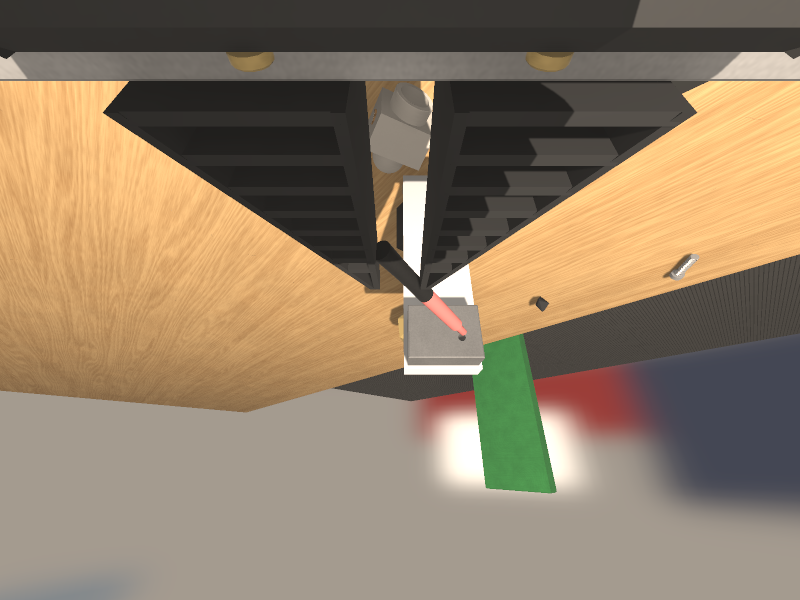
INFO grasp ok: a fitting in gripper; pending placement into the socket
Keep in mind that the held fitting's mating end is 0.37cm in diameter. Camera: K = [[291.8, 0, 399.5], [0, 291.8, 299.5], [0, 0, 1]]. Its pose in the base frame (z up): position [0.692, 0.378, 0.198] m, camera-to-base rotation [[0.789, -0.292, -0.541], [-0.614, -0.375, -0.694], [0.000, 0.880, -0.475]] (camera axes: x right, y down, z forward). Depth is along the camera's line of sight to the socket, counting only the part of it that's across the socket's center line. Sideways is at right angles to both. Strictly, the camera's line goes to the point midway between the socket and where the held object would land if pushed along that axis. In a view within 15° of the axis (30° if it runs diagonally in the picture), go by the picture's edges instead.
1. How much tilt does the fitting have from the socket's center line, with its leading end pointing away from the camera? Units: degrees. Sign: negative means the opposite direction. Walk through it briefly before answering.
Leading end at (463, 332)
50 mm back along its center line: (423, 292)
If it were straight, that would be at (489, 279)
The difference has a component of 31.8 px closer to the camera
At about 2.33 px/mm, that's 31.8 / 2.33 = 13.6 mm
Its rear end leans asin(13.6 / 50) = 16° that way, so its leading end points farther from the camera
Final answer: 16
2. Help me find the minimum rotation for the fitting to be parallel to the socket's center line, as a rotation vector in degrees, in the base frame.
[-2, 2, -28]
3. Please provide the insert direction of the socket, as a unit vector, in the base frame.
[-0.61, -0.79, 0.00]
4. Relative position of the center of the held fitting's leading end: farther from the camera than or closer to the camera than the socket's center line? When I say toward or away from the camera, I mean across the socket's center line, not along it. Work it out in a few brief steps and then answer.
Leading end at (463, 332), socket at (461, 337)
Gap along the axis ≈ 4.6 mm
Pushed straight in, it lands at (461, 335)
Its miss has a component of 1.7 px farther from the camera
Scale that way ≈ 1.75 px/mm
Offset = 1.7 / 1.75 = 1.0 mm
Final answer: Farther
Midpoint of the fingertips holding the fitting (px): (400, 283)
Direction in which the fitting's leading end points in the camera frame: [0.47, 0.38, 0.80]
